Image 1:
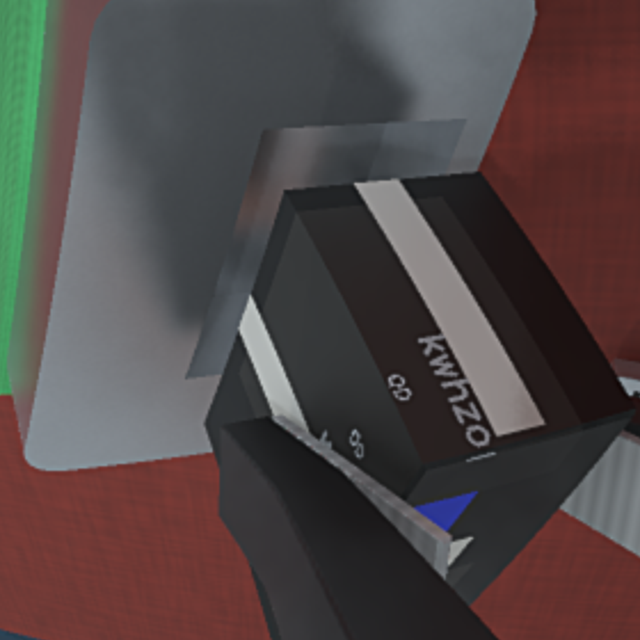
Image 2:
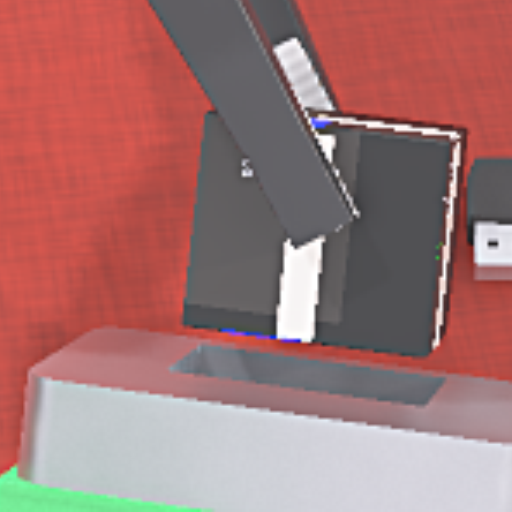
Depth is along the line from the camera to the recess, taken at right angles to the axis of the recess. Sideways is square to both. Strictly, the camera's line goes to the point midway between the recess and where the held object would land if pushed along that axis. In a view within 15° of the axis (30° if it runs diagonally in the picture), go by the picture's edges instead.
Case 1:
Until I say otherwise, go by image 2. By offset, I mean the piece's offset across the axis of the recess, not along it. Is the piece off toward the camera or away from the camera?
toward the camera
